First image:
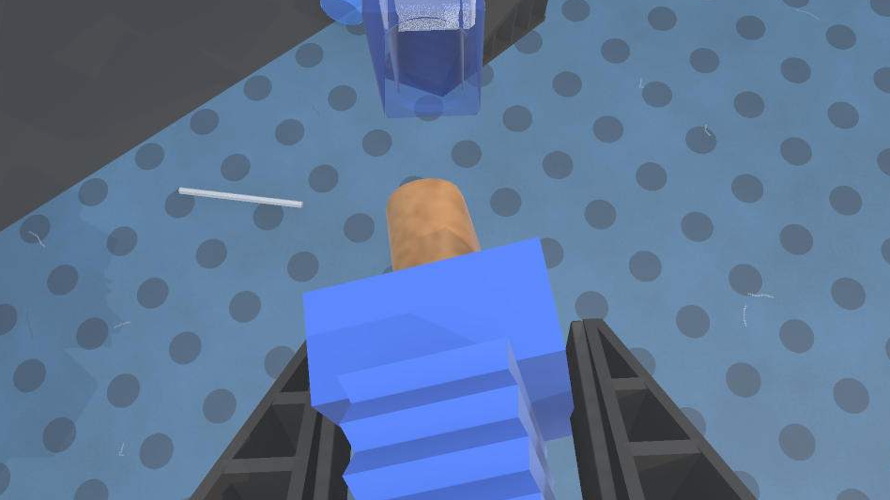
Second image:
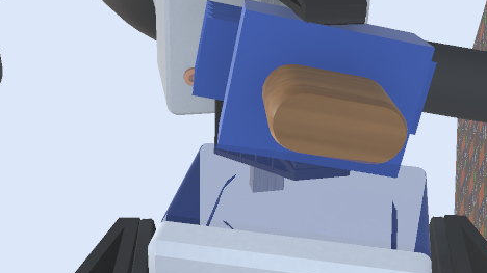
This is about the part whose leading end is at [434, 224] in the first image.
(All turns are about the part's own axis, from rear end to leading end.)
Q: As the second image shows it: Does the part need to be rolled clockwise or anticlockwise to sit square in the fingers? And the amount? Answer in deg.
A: Anticlockwise, 10.3°
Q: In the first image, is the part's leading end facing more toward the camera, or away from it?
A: Away
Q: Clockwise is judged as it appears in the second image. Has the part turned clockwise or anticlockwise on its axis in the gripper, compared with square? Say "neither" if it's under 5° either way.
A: Clockwise
